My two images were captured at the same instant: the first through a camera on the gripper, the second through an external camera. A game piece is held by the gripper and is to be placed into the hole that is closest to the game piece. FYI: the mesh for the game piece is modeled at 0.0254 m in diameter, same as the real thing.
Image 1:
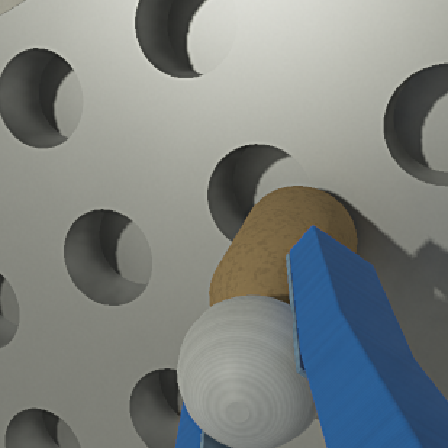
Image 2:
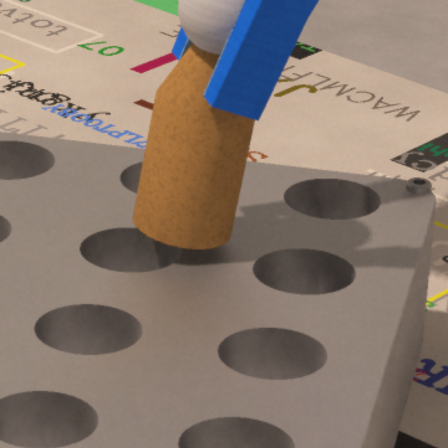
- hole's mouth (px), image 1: (259,198)
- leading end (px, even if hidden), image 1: (299,239)
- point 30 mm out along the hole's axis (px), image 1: (216,226)
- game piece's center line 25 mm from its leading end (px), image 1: (284,282)
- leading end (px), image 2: (181,228)
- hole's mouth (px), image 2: (130,249)
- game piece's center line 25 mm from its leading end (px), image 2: (199,137)
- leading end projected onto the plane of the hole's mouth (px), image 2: (180,243)
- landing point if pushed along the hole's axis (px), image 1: (304,234)

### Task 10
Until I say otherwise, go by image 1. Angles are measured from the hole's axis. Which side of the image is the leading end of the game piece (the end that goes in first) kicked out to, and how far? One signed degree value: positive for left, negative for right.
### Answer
6°

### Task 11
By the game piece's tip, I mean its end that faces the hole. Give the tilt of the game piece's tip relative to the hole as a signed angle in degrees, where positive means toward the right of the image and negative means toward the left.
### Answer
-6°

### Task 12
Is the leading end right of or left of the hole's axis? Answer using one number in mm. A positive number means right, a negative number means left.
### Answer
10.9

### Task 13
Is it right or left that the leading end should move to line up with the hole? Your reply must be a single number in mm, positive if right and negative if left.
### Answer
-10.9

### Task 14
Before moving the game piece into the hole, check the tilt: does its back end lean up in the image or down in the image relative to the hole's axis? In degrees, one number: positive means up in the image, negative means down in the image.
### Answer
-6

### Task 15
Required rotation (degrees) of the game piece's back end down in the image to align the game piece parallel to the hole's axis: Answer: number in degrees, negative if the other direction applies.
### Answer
-6

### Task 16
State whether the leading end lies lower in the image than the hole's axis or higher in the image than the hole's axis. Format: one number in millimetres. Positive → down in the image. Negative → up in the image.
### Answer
7.7

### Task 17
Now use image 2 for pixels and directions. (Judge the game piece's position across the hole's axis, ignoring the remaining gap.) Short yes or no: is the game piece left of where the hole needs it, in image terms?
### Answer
No

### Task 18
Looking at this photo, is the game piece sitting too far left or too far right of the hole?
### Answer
It's sitting too far right.

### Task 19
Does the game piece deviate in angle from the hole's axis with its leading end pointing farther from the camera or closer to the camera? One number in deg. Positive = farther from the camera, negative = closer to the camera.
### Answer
-2

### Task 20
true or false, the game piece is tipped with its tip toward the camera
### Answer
true
